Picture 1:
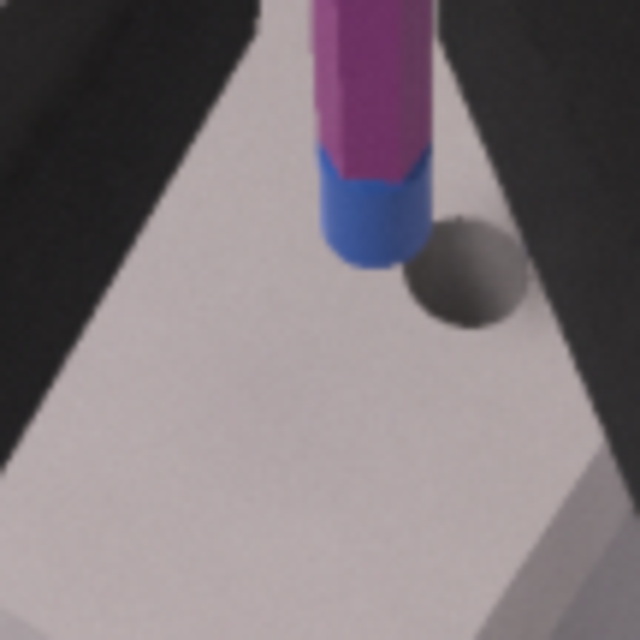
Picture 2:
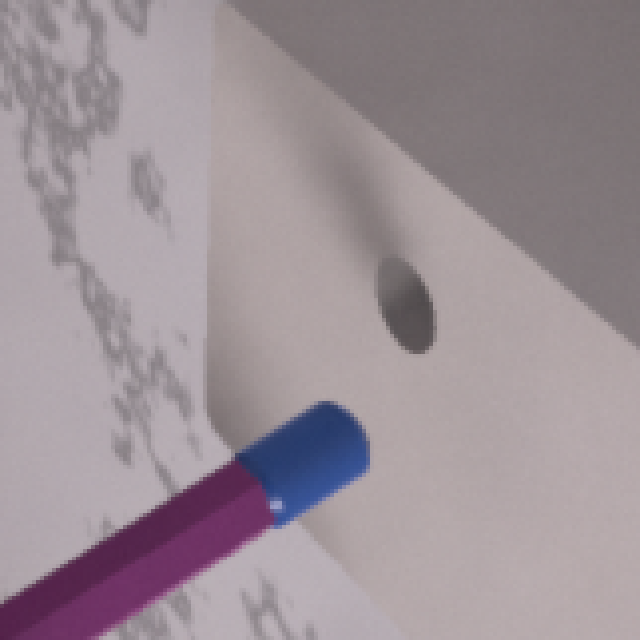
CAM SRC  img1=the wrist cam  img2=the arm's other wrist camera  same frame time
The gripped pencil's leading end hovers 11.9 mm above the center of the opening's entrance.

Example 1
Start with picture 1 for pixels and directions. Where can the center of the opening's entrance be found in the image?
[466, 271]
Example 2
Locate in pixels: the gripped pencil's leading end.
[376, 228]
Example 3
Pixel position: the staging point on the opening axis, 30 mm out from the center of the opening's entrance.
[526, 61]
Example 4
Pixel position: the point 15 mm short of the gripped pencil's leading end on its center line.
[374, 118]
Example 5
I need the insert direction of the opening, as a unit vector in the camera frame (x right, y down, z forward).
[-0.17, 0.64, 0.75]
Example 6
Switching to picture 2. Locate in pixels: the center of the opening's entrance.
[405, 305]
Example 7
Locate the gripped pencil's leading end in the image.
[349, 433]
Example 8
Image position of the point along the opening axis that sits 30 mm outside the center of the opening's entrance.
[153, 412]
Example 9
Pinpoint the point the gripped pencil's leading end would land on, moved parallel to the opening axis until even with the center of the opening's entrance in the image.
[446, 390]
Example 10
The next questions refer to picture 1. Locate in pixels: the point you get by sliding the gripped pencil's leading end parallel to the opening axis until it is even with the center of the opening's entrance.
[358, 307]
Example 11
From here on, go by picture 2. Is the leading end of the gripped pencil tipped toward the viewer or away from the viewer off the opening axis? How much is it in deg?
2.3 degrees toward
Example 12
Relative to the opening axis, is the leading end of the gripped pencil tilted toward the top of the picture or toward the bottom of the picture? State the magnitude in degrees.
7.8 degrees up
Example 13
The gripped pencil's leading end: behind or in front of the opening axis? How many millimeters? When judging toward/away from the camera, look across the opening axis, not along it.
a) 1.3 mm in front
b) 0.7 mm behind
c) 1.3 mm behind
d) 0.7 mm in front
a
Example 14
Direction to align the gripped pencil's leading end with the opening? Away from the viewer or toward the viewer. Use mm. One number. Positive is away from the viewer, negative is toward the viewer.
1.3
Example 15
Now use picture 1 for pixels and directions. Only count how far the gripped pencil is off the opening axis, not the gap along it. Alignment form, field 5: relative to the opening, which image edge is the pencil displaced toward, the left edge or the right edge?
Left edge
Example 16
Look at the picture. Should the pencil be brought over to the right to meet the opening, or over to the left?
right
